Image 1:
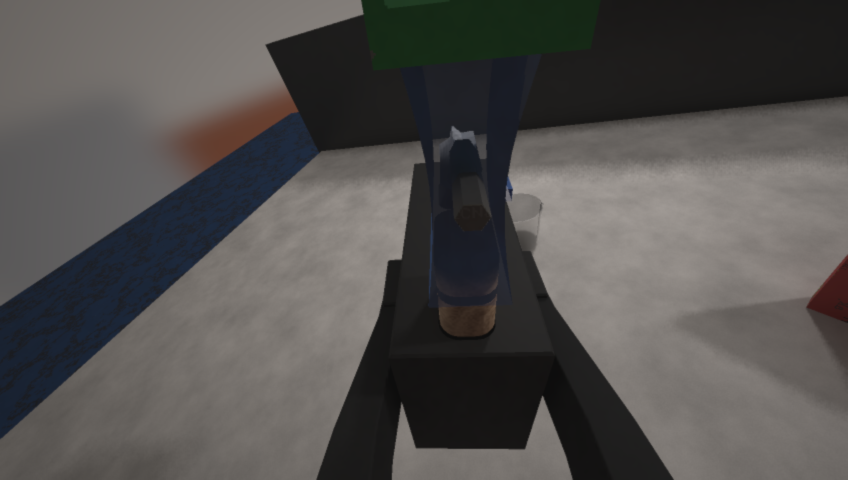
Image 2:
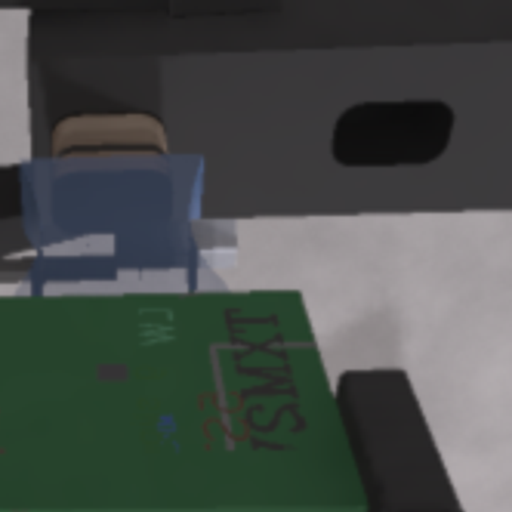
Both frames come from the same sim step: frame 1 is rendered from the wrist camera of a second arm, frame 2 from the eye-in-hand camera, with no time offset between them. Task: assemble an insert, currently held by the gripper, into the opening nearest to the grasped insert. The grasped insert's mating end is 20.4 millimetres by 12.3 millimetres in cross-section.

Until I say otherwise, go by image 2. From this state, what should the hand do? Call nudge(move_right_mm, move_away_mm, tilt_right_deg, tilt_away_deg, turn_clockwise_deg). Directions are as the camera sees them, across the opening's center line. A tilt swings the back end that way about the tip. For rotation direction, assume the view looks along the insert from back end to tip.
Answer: nudge(0.0, 0.0, 0, 0, 0)
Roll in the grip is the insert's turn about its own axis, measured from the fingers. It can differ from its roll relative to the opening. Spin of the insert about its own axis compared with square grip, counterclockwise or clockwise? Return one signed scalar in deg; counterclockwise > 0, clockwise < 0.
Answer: 0
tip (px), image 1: [465, 301]
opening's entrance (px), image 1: [465, 302]
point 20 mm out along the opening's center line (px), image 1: [464, 238]
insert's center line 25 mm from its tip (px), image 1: [463, 217]
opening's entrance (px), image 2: [107, 144]
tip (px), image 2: [107, 144]
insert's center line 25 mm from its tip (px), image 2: [112, 218]
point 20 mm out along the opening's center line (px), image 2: [111, 202]
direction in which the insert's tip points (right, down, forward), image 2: [0.03, -0.63, 0.77]
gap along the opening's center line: 0 mm
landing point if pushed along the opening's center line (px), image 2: [107, 144]
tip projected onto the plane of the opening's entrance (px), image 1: [465, 302]
